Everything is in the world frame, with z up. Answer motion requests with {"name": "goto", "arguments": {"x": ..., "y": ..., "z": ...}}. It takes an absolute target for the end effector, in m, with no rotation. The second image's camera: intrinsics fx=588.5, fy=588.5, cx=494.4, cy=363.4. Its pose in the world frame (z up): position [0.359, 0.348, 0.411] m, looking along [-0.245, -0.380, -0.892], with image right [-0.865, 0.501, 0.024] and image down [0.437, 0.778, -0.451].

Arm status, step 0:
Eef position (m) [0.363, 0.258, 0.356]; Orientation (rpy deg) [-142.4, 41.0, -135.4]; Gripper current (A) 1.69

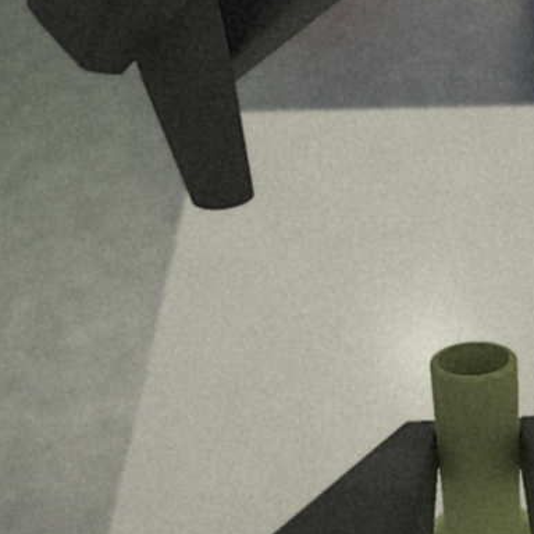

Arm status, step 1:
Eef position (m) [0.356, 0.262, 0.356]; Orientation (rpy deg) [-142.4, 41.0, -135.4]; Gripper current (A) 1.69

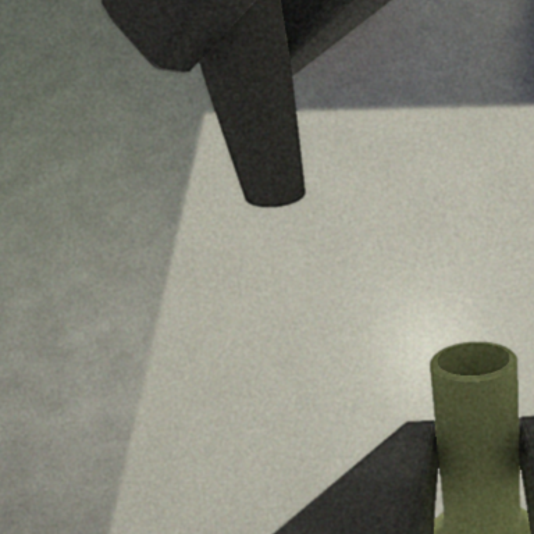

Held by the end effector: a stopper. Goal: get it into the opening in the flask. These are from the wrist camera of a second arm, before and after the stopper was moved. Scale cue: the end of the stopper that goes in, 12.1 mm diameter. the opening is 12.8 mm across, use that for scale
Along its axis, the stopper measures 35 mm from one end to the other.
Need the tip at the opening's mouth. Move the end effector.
{"name": "goto", "arguments": {"x": 0.338, "y": 0.296, "z": 0.338}}
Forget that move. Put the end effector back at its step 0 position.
{"name": "goto", "arguments": {"x": 0.363, "y": 0.258, "z": 0.356}}
